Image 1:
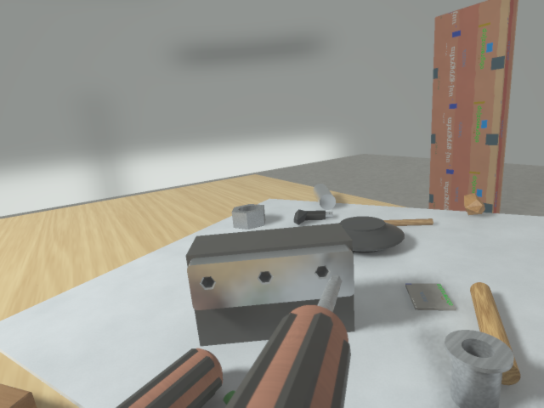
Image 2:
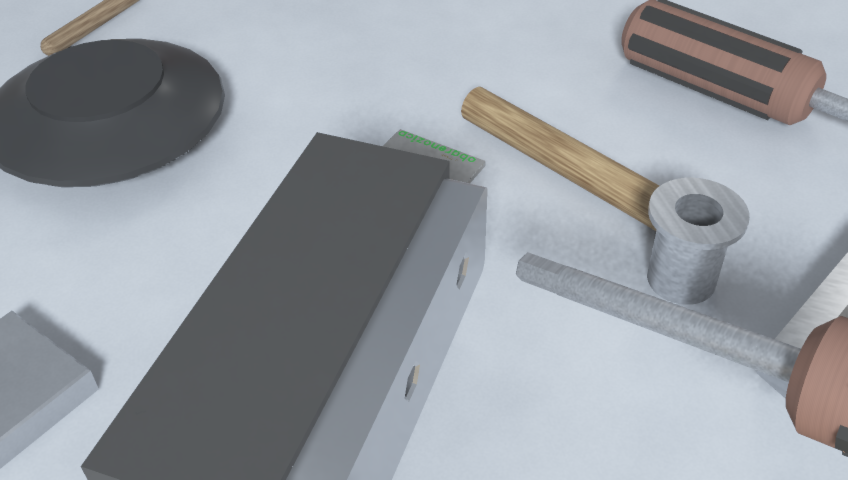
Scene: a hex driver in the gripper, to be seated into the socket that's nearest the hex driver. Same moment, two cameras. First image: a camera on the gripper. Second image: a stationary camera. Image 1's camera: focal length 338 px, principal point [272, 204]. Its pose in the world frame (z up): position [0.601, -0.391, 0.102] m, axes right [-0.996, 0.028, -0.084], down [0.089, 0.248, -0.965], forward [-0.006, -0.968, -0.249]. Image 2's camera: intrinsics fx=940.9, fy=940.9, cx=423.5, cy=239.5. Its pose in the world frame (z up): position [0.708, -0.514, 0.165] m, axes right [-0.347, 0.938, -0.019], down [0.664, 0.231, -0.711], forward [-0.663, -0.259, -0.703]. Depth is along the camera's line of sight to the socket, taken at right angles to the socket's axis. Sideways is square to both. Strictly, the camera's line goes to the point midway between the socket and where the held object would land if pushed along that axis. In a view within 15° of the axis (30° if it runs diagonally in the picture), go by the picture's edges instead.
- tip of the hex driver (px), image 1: [335, 280]
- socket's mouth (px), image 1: [322, 272]
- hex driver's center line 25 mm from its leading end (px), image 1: [329, 297]
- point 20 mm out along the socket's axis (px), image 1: [330, 291]
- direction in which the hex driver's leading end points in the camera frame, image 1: [0.29, -0.08, 0.95]
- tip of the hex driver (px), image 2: [523, 266]
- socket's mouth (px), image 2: [462, 270]
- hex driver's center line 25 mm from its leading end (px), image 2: [628, 304]
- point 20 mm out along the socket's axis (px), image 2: [554, 293]
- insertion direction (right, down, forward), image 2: [-0.94, -0.23, 0.25]
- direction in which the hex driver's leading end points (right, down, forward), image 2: [-0.77, -0.29, 0.57]
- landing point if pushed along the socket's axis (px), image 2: [469, 253]
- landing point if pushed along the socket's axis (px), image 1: [330, 269]
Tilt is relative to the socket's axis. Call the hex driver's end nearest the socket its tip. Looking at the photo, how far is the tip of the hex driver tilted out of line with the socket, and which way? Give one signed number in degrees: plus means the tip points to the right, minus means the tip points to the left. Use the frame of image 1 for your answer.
13°
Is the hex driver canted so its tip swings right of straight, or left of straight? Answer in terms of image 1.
Right
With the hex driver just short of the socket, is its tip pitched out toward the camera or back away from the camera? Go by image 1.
Back away from the camera
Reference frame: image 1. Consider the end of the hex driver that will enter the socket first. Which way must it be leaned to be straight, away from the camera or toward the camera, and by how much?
Toward the camera, 16°
